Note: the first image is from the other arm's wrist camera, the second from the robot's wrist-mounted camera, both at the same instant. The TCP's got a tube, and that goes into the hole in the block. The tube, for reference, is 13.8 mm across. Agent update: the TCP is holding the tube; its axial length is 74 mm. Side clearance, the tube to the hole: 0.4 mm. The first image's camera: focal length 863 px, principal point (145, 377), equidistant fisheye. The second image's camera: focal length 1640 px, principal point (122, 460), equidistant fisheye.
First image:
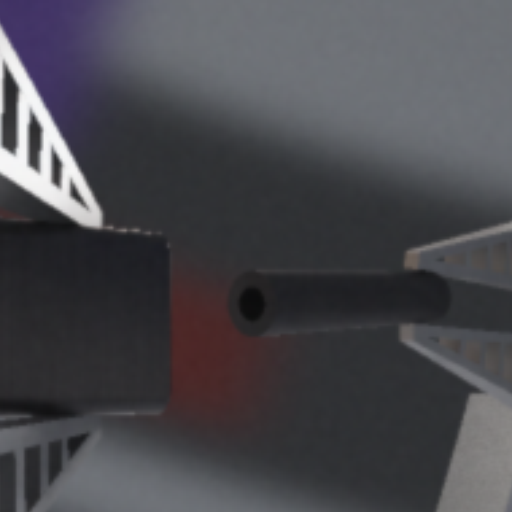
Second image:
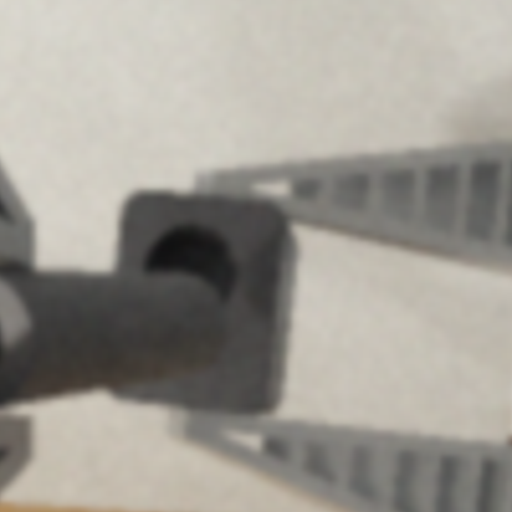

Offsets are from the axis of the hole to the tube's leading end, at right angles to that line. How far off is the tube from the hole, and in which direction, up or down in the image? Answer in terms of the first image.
9.9 mm up

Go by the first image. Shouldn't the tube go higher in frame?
No

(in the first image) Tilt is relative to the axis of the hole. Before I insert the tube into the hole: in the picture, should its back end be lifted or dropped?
Dropped

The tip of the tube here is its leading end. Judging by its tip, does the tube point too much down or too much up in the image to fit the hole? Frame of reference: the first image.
down

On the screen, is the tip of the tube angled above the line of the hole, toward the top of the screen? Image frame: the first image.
No

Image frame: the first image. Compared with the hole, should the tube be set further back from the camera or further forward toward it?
Further back

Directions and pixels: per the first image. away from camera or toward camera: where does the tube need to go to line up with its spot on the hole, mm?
away from camera, 2.2 mm

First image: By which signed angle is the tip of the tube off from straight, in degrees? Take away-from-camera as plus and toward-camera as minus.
-8°

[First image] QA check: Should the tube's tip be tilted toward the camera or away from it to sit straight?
The tip should be tilted 8° away from the camera.
